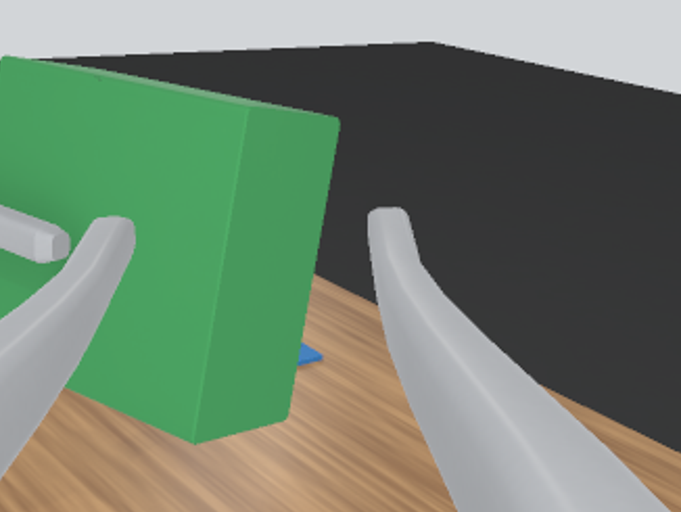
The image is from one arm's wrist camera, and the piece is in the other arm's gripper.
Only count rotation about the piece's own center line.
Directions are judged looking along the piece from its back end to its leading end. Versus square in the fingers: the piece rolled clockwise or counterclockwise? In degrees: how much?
Counterclockwise, 11°
